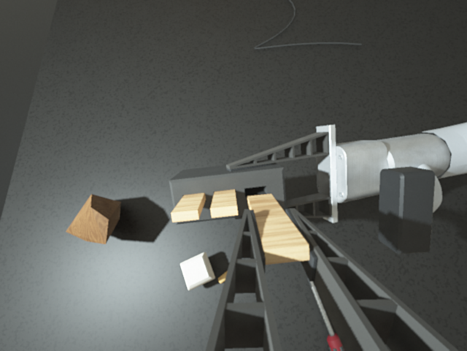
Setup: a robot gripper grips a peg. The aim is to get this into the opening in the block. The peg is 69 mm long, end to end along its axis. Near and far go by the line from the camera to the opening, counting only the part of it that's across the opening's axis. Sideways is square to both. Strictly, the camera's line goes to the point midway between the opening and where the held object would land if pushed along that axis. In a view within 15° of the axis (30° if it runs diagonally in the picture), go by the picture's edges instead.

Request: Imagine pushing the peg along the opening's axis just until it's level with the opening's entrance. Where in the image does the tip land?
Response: (255, 190)
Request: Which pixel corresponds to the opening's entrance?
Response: (255, 191)
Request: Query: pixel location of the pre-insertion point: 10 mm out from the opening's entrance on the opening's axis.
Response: (257, 194)
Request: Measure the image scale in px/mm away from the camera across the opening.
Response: 1.3
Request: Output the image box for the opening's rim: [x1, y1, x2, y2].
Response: [244, 185, 266, 197]
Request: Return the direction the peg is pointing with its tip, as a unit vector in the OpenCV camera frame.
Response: [-0.02, -0.18, 0.98]
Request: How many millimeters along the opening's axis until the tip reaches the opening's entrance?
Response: Can't tell exactly from this far: roughly 16 to 34 mm. A closer look would help.
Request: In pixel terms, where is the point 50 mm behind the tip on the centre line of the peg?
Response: (275, 231)
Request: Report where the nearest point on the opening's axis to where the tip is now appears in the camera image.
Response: (259, 200)
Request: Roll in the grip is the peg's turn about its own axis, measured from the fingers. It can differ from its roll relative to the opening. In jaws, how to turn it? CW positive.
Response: +6°
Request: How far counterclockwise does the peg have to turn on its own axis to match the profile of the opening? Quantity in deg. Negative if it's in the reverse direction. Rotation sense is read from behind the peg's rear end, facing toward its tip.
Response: 0
